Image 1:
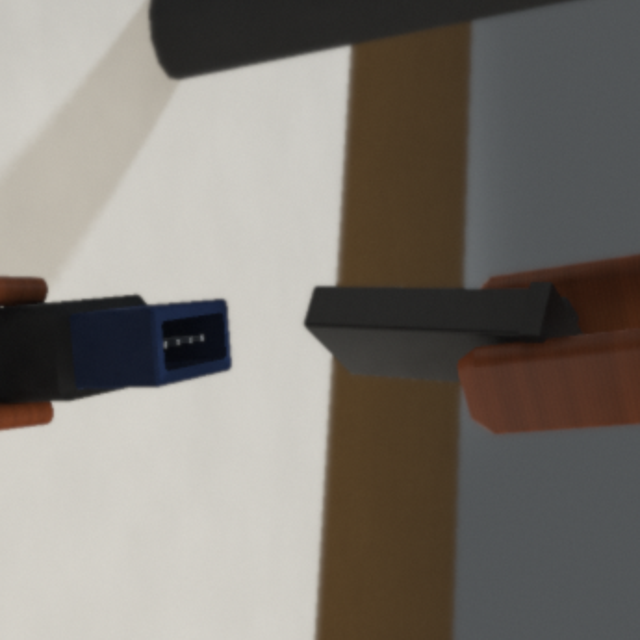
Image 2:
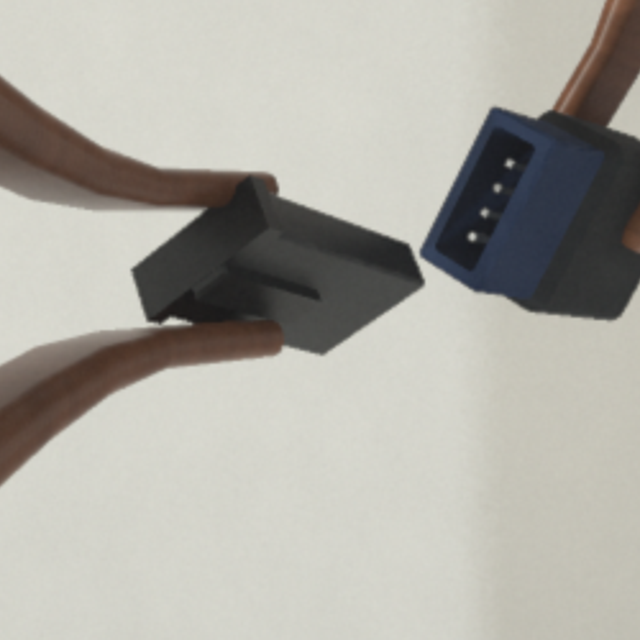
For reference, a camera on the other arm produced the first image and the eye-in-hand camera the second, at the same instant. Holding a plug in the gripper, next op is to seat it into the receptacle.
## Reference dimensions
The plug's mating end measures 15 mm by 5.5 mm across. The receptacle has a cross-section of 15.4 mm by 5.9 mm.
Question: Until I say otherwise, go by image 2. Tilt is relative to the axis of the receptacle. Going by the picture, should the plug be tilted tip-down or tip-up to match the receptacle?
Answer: tip-up

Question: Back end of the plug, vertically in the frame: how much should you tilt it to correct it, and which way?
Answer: 7°, down

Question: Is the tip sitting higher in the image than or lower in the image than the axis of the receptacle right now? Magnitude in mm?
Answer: 12.7 mm lower

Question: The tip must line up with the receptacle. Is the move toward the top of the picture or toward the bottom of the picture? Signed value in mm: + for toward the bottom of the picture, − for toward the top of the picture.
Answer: -12.7

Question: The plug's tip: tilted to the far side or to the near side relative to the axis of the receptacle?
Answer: Near side

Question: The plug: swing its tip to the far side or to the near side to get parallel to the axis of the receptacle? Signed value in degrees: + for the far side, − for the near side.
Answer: 3

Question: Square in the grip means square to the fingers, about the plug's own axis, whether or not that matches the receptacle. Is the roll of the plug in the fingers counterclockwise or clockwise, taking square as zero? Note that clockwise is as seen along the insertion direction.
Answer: Counterclockwise

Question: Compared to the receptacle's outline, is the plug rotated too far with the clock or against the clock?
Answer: with

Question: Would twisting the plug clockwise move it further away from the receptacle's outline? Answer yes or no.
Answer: Yes

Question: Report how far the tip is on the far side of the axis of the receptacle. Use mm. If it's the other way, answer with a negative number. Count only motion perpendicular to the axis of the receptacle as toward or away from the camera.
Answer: 5.4
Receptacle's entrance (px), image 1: (195, 340)
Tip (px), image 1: (332, 331)
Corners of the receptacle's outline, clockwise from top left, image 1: (161, 321), (223, 312), (226, 358), (165, 371)
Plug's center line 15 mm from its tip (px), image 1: (457, 337)
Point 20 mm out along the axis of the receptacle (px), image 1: (360, 331)
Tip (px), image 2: (365, 300)
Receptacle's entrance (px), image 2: (483, 198)
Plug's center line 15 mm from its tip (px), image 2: (275, 273)
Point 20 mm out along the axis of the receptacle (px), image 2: (379, 176)
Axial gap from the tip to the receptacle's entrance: 11.4 mm
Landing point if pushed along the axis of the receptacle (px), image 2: (423, 306)
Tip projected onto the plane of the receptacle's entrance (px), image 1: (247, 336)
